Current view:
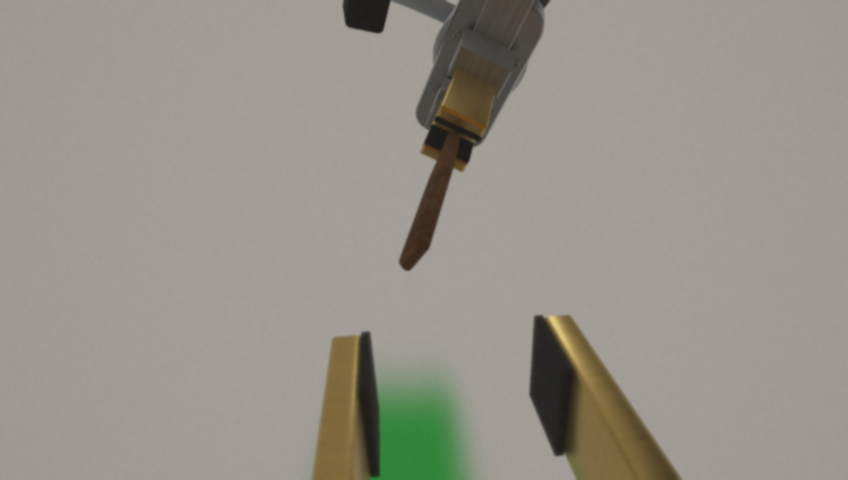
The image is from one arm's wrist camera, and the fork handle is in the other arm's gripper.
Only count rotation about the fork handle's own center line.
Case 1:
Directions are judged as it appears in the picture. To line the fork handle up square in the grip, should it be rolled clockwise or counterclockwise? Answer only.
Counterclockwise
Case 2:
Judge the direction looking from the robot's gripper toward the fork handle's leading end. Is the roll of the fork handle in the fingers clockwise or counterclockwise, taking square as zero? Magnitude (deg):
Counterclockwise, 9 degrees
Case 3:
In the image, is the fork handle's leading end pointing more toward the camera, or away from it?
Toward
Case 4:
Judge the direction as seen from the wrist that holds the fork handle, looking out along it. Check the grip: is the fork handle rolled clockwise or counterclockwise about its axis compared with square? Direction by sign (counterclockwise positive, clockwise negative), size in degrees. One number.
+9
